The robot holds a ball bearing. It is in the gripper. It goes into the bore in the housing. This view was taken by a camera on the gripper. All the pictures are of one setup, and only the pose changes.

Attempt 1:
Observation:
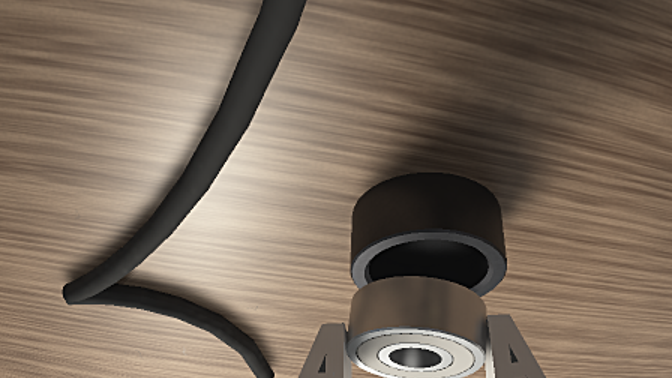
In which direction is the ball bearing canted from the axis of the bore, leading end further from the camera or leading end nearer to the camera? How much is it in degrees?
0°
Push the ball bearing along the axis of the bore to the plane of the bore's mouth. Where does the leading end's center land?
[416, 248]

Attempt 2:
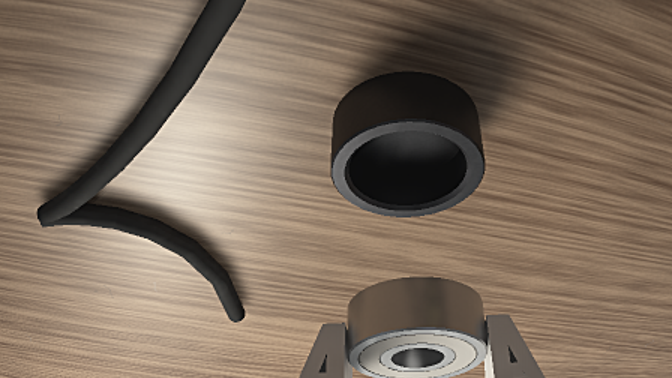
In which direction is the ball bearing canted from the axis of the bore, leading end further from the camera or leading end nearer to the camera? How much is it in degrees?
0°
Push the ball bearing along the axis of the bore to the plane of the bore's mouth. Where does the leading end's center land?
[408, 173]

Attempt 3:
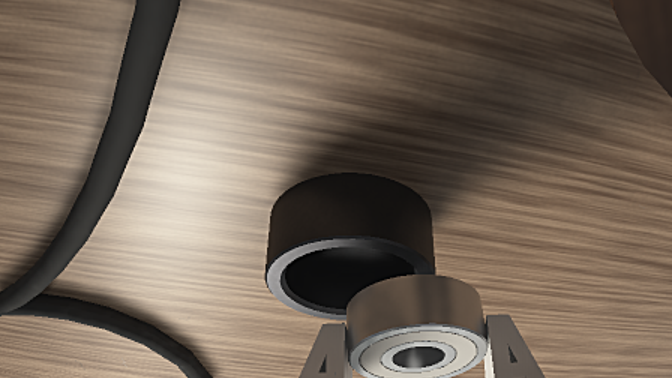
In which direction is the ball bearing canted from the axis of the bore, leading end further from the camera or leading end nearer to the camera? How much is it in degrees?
further, 2°
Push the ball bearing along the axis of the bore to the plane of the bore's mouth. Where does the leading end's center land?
[412, 278]

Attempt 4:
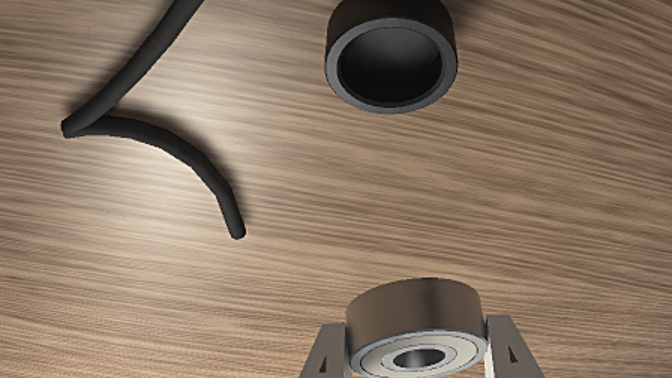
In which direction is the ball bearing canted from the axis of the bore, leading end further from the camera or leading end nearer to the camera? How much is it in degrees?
nearer, 1°
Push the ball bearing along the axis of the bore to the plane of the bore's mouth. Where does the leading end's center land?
[401, 68]

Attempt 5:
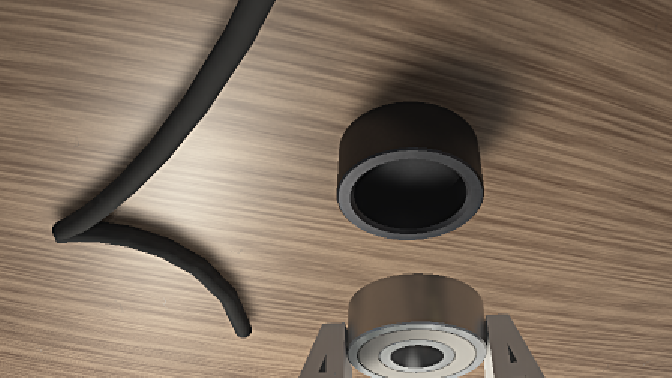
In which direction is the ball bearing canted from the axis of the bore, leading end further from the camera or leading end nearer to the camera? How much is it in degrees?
further, 2°
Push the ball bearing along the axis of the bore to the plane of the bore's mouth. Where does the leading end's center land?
[410, 177]
